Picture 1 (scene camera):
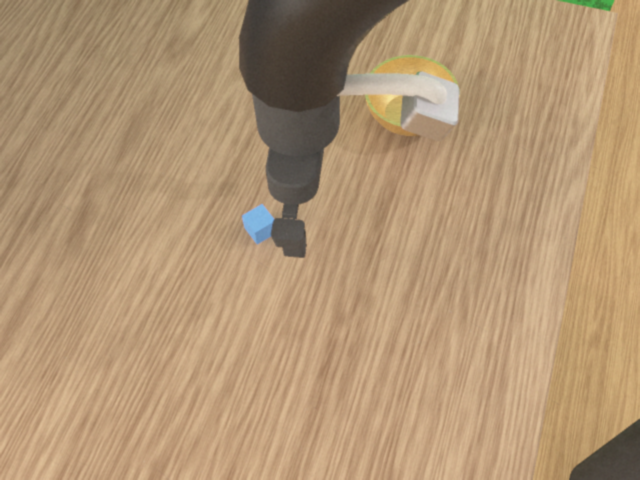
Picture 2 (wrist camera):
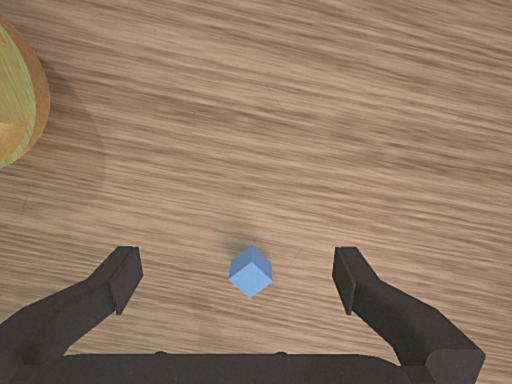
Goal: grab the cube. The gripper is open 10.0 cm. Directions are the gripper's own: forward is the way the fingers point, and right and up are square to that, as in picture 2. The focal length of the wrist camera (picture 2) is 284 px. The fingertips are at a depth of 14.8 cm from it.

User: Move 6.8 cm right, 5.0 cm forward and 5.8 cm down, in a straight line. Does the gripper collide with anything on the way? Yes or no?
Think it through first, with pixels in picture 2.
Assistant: Path of the gripper's tip: (237, 261) to (333, 286)
Height above the table: 5.9 cm to 1.0 cm
After 7.7 cm, a finger hits the cube at (243, 291).
Answer: Yes

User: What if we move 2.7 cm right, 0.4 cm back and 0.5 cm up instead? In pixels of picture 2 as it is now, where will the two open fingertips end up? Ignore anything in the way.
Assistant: (190, 256) and (389, 257)

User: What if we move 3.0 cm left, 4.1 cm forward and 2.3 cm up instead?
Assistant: (112, 191) and (272, 191)
